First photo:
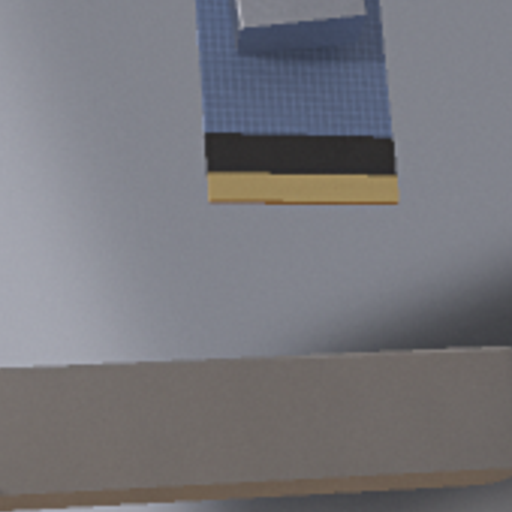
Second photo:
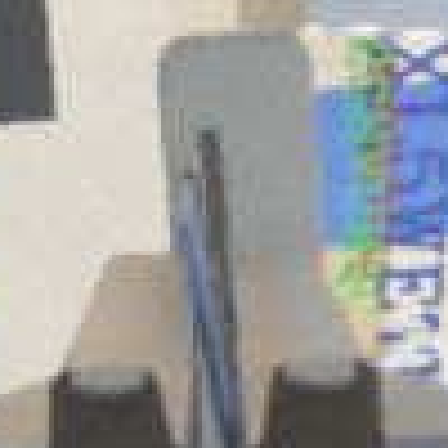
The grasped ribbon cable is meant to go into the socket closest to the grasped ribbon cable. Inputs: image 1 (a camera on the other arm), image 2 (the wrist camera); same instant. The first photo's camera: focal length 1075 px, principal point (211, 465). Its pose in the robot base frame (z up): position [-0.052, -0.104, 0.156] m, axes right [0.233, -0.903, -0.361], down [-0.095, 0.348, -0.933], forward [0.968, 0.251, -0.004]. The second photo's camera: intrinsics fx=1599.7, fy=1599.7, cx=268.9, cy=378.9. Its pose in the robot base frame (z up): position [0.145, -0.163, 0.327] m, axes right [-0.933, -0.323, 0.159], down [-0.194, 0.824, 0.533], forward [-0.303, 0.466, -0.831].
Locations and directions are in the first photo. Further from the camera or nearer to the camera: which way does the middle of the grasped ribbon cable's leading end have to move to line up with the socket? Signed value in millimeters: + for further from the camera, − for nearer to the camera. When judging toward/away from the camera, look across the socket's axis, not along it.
-0.3
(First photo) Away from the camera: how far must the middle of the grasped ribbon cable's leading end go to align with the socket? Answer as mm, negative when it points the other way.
-0.3
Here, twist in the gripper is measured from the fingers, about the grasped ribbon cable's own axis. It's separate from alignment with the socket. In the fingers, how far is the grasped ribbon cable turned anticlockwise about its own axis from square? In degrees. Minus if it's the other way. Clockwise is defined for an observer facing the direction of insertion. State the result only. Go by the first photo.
8.3
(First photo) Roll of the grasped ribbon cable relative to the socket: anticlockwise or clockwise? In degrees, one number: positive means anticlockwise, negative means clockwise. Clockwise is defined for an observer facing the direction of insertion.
5.9
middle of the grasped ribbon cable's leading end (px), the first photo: (305, 202)
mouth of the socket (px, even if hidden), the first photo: (322, 374)
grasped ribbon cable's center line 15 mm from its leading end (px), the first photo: (297, 103)
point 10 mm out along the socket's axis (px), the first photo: (316, 304)
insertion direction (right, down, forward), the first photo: [0.07, 0.99, -0.14]
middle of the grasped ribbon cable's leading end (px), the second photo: (215, 299)
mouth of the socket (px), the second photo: (218, 252)
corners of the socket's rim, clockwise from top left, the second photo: (198, 128), (218, 127), (237, 370), (218, 371)
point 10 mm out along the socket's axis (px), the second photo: (218, 268)
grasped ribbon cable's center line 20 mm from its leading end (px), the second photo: (214, 345)
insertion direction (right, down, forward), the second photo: [-0.03, -0.26, 0.97]
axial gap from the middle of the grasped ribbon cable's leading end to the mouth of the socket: 25.1 mm
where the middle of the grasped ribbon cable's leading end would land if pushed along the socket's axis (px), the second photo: (215, 254)
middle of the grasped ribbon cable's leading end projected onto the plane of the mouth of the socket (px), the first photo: (319, 375)
